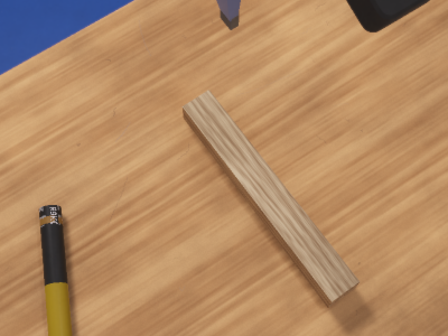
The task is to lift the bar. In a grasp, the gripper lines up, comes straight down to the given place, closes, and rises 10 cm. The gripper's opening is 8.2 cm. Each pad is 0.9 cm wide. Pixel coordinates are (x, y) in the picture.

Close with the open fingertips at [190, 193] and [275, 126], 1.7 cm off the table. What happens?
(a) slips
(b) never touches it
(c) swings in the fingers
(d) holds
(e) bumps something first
d
